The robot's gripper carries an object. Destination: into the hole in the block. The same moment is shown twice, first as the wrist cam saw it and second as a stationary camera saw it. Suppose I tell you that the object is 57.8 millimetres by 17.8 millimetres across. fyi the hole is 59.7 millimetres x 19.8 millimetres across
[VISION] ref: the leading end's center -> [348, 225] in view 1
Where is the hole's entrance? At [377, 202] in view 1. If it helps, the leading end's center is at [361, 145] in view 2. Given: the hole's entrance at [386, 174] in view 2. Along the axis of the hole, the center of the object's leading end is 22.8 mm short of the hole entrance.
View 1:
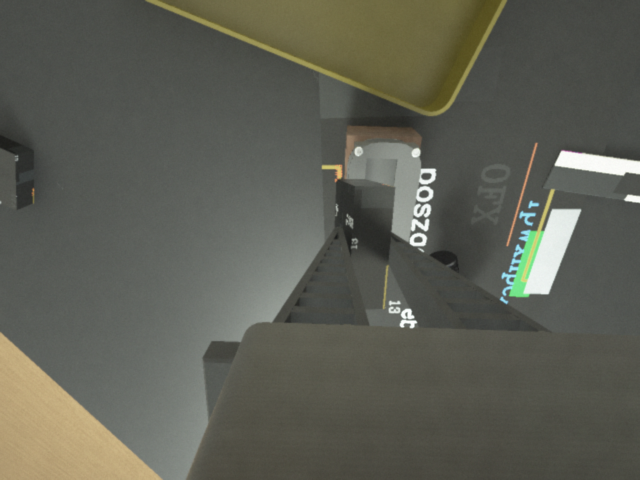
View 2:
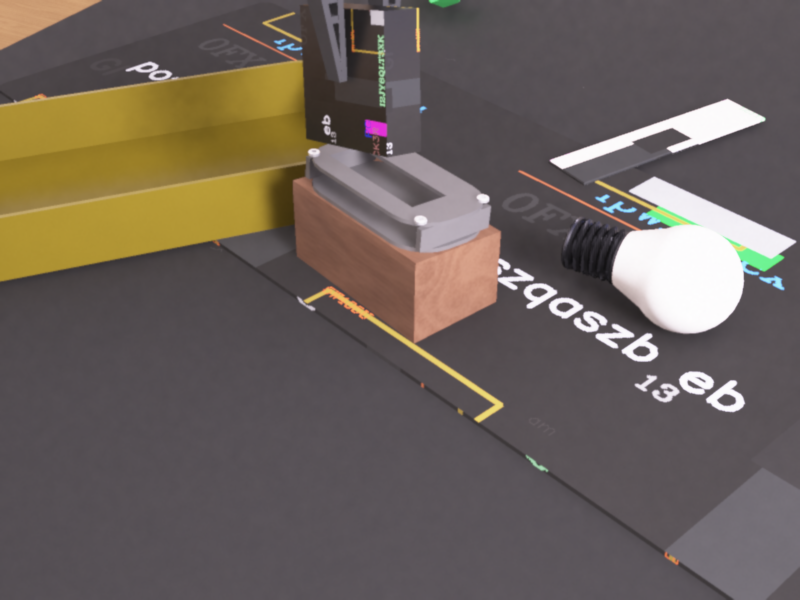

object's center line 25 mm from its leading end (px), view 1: [356, 234]
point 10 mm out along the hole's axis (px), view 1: [379, 208]
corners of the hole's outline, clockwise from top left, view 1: [366, 158], [397, 159], [386, 240], [359, 240]
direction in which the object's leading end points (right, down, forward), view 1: [-0.09, -0.25, 0.97]
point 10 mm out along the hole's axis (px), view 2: [387, 154]
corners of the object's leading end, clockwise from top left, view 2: [306, 139], [338, 133], [421, 151], [387, 157]
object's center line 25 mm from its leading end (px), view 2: [359, 85]
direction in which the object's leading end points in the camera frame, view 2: [0.02, 0.95, 0.32]
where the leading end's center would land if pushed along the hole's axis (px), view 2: [359, 192]
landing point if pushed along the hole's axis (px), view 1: [346, 211]
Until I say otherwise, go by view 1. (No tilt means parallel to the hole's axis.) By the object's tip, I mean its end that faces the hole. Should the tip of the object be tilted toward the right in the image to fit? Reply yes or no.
yes
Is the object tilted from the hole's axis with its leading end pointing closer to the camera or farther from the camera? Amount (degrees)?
12 deg farther
